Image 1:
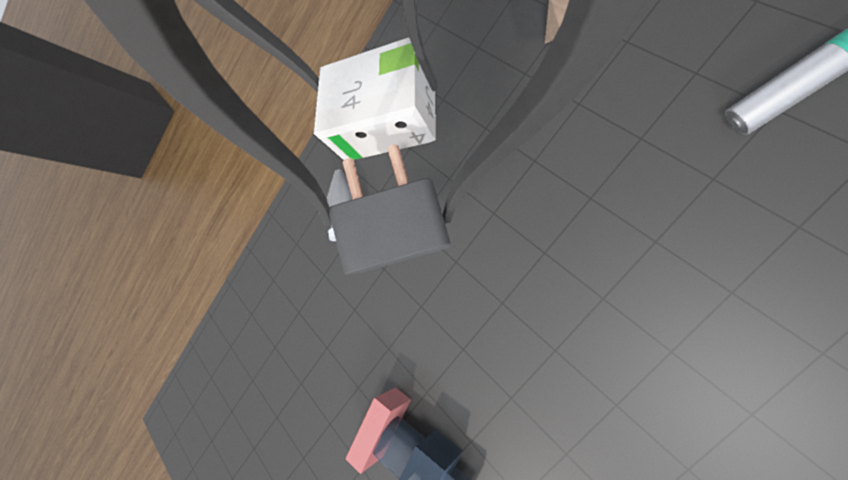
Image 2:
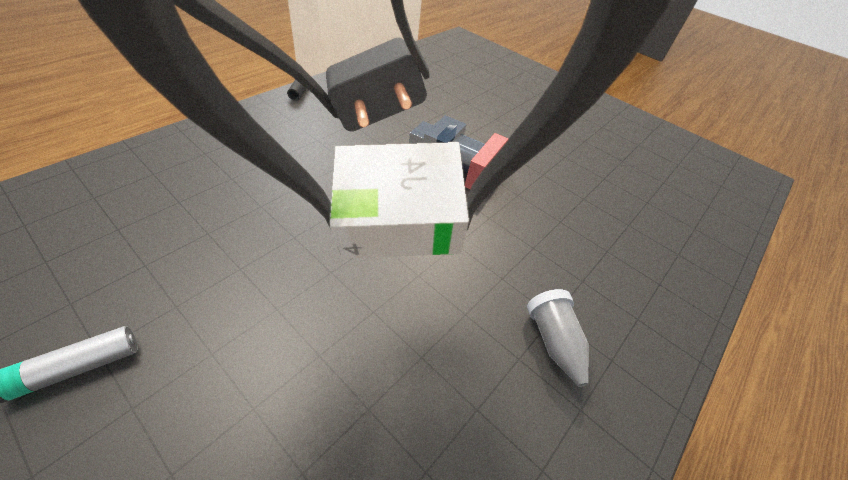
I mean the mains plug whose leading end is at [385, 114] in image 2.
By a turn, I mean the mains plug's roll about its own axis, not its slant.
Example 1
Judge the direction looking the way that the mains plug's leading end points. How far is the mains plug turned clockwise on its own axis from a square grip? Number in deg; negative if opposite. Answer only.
-8

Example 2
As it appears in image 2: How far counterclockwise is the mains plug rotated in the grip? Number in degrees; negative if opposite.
-8

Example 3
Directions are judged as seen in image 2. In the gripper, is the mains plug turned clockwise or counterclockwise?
clockwise

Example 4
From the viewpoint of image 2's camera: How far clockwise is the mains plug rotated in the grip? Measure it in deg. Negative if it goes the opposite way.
+8
